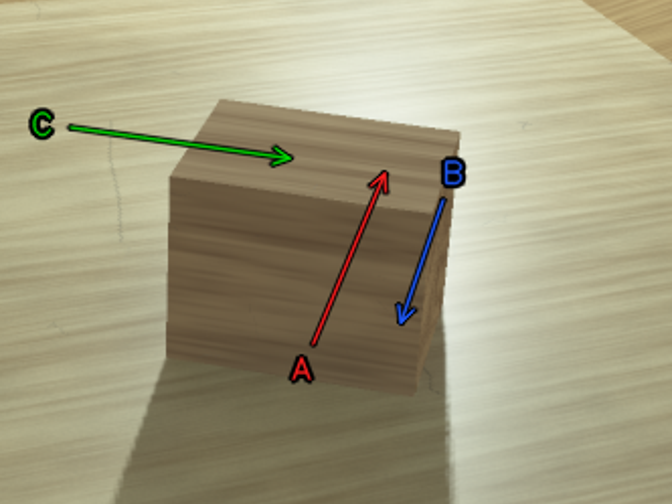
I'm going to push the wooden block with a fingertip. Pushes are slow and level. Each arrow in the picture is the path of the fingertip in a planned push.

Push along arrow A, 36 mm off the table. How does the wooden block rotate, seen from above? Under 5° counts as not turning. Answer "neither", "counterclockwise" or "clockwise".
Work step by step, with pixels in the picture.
The push goes from (313, 344) to (384, 174).
In the picture, it goes mostly up.
The center of mass is at (314, 243). Projected to the push's height, it's at (318, 181).
The push's line passes right of the center of mass.
Pushing up, right of the center of mass, turns it counterclockwise.
Answer: counterclockwise
